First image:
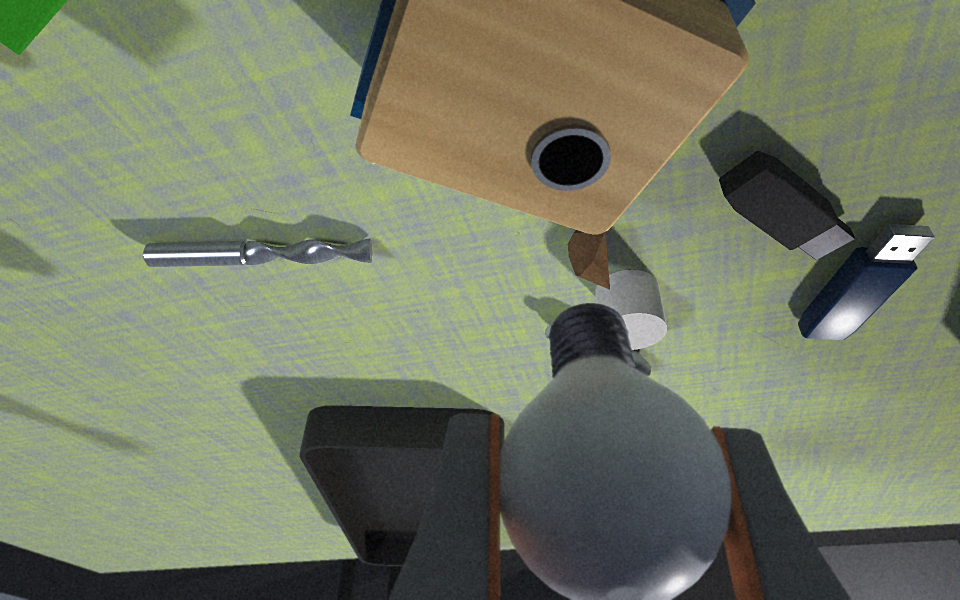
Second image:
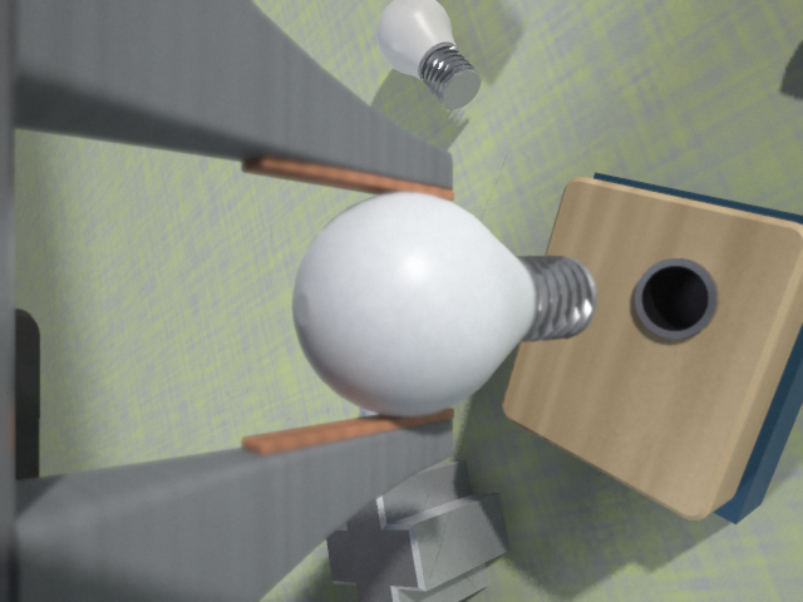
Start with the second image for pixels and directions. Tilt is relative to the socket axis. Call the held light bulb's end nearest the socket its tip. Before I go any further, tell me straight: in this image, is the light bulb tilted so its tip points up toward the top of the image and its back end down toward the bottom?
Yes
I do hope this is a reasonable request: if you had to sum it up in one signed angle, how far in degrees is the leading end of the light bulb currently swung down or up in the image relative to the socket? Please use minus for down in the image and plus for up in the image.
+3°
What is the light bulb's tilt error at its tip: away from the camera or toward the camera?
The tip is off by 14° toward the camera.
